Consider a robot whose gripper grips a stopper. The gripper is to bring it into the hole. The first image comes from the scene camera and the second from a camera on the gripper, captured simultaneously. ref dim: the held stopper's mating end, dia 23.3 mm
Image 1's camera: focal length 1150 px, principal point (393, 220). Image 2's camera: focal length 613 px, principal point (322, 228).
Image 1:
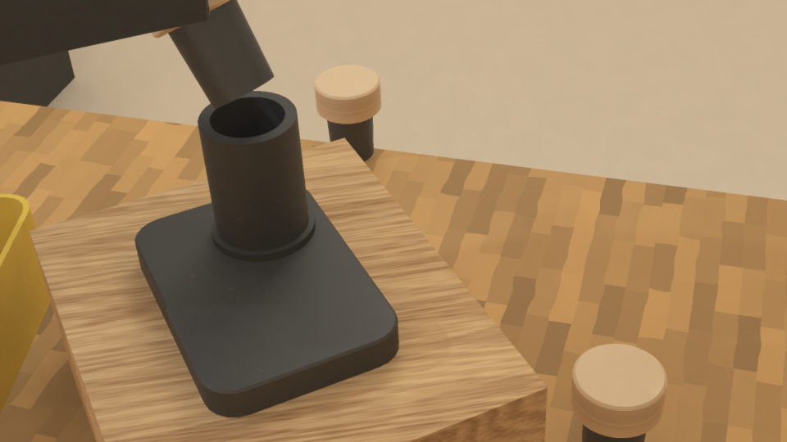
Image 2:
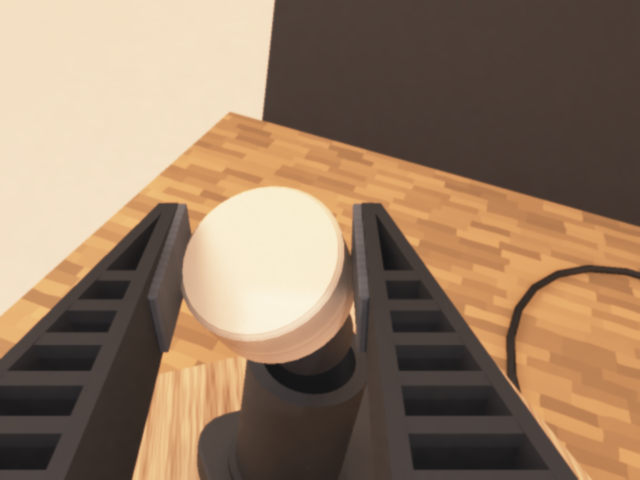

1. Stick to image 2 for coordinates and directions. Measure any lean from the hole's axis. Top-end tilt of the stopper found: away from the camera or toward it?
The top end is tilted 28° toward the camera.
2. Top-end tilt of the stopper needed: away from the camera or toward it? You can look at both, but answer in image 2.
The top end needs tilting 28° away from the camera.
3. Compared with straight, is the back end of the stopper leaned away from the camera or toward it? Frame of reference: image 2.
Toward the camera
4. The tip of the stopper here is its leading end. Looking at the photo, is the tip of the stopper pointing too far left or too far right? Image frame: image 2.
It's pointing too far right.
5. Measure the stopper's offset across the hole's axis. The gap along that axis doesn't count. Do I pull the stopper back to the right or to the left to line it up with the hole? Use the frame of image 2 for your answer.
right
